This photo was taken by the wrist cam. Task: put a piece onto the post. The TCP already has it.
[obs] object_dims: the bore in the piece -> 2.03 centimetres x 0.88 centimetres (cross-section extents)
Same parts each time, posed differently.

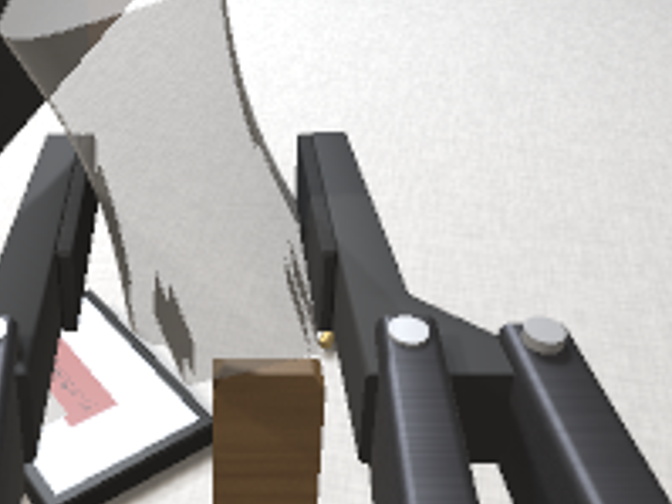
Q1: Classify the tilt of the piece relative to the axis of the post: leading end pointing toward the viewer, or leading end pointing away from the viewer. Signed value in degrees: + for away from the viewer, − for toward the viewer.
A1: 1.7
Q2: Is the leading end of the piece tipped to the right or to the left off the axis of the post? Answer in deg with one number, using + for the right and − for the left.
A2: 17.6
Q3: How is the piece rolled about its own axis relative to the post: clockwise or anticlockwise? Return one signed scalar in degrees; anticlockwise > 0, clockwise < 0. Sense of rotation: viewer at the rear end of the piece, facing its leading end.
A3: 0.0
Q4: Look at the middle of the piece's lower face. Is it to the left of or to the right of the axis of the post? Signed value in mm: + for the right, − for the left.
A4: -3.3
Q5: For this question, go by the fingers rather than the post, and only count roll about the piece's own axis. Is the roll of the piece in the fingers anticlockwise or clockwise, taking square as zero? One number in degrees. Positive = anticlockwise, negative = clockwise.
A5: 0.0
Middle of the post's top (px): (268, 366)

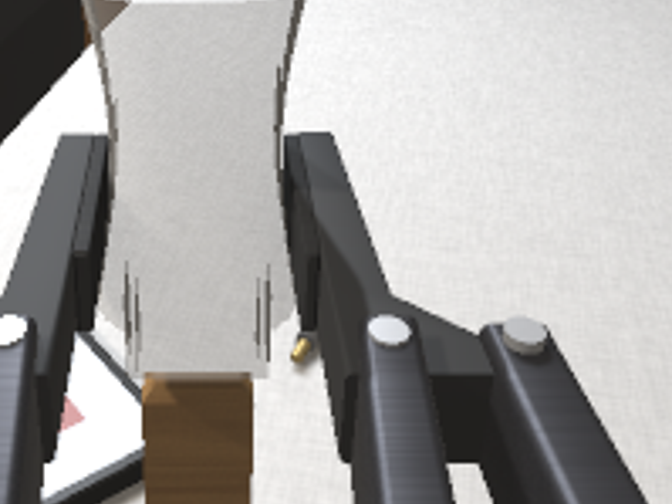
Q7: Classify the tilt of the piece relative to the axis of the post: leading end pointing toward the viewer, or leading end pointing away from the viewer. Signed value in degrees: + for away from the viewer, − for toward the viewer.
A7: 0.0
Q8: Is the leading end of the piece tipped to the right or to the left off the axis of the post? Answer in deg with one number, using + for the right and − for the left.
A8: 0.2
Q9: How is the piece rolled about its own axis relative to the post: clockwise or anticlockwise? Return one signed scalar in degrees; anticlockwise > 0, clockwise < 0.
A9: 0.0
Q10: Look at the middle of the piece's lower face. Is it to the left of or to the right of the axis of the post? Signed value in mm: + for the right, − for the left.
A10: 0.1
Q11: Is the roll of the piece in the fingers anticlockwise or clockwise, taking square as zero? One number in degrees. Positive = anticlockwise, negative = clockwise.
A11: 0.0
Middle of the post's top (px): (197, 379)

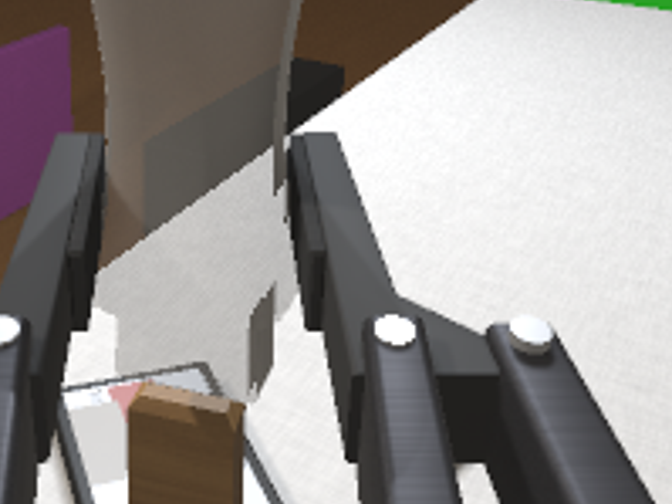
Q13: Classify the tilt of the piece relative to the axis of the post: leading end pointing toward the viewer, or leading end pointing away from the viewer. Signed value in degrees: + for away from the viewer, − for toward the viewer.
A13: -4.1
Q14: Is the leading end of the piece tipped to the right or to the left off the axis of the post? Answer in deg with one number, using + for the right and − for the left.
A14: 0.1
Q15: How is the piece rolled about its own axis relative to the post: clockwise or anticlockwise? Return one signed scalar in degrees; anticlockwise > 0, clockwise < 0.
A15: -1.2
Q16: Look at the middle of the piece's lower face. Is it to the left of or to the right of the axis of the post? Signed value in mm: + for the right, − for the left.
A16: 1.5
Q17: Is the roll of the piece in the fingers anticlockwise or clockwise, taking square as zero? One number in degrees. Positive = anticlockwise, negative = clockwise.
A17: -18.6
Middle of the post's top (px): (186, 396)

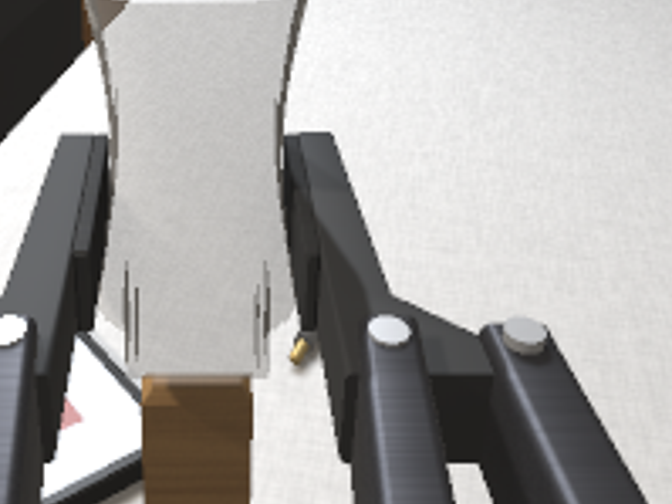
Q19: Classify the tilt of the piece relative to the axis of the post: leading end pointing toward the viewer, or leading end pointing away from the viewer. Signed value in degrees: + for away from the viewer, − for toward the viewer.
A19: 0.0
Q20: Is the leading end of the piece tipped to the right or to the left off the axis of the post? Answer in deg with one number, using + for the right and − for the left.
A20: 0.0
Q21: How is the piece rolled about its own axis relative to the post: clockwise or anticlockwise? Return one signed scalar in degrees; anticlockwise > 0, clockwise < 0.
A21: 0.0
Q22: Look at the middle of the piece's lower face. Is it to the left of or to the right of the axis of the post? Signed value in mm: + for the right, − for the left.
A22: 0.0
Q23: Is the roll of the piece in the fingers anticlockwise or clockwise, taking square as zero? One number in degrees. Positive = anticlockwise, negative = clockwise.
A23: 0.0
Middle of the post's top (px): (196, 381)

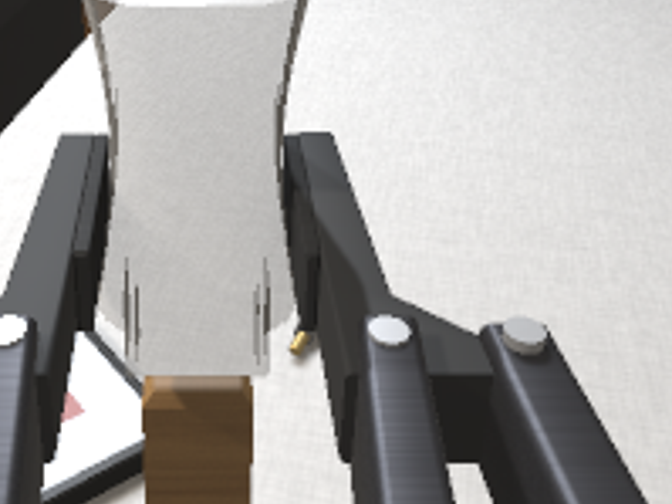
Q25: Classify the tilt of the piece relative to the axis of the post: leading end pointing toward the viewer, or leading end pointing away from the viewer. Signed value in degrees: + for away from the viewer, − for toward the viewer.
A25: 0.0
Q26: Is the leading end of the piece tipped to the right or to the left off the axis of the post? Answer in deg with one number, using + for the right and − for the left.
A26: 0.0
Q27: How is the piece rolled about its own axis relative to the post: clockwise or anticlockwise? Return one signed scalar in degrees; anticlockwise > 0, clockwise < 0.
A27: 0.0
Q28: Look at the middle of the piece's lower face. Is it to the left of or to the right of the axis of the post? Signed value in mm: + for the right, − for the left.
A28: -0.1
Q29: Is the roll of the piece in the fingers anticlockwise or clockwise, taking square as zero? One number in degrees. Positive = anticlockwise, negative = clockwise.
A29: 0.0
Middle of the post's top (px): (197, 383)

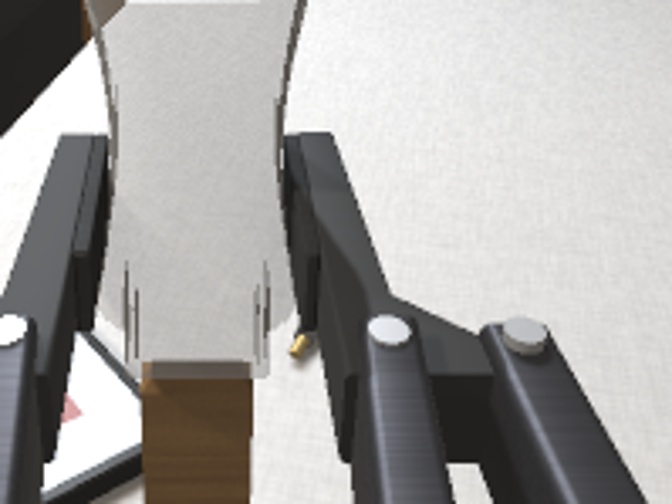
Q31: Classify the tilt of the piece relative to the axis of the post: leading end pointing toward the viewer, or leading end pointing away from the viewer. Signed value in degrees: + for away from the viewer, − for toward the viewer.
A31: 0.1
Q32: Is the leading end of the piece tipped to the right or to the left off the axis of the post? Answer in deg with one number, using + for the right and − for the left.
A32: 0.0
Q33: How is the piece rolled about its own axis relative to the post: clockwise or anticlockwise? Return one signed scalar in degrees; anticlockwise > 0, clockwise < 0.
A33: 0.0
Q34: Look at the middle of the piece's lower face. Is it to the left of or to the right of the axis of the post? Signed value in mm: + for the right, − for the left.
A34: 0.0
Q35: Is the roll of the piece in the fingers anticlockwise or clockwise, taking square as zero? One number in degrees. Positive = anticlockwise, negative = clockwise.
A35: 0.0
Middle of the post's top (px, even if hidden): (196, 368)
